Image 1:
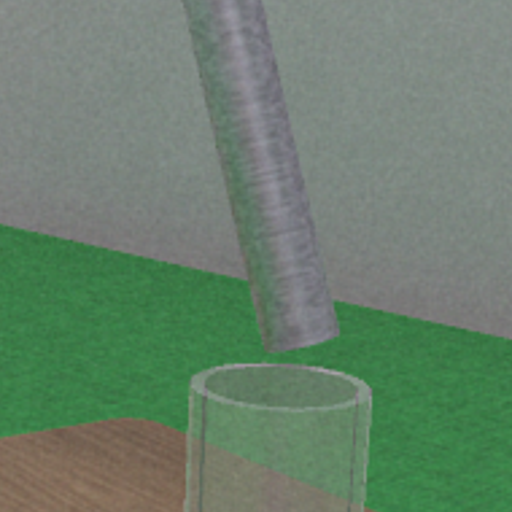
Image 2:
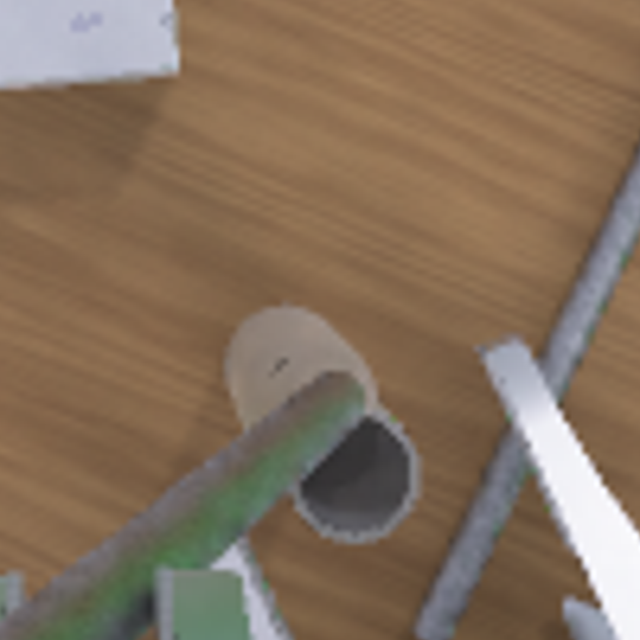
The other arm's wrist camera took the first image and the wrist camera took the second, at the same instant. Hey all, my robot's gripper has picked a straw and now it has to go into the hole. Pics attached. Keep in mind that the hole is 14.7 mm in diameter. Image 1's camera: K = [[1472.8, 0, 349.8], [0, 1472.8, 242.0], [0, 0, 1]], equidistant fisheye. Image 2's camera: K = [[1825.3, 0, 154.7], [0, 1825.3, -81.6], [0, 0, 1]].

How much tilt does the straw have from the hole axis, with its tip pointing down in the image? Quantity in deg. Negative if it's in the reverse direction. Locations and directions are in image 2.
-2

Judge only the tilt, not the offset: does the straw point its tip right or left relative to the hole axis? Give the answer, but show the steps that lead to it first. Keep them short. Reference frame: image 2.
Tip at (336, 400)
50 mm back along its center line: (239, 485)
If it were straight, that would be at (388, 470)
The difference has a component of 147.2 px left
At about 9.84 px/mm, that's 147.2 / 9.84 = 15.0 mm
Its rear end leans asin(15.0 / 50) = 17° that way, so its tip points right
So: Right

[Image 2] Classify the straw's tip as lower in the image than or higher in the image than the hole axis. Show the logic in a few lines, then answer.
Tip at (336, 400), hole at (353, 474)
Gap along the axis ≈ 2.1 mm
Pushed straight in, it lands at (334, 398)
Its miss has a component of 75.8 px up in the image
Scale that way ≈ 7.96 px/mm
Offset = 75.8 / 7.96 = 9.5 mm
So: Higher
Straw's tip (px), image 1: (302, 342)
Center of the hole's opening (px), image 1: (281, 386)
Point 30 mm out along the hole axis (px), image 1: (300, 66)
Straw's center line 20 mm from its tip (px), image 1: (256, 147)
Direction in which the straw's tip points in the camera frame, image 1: [0.23, 0.97, 0.08]
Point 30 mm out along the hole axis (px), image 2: (384, 522)
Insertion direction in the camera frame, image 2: [-0.01, 0.12, 0.99]
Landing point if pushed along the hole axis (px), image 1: (301, 362)

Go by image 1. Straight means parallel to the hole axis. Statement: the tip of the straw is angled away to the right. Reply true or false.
true

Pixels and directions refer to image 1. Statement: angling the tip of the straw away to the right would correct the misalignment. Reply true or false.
false
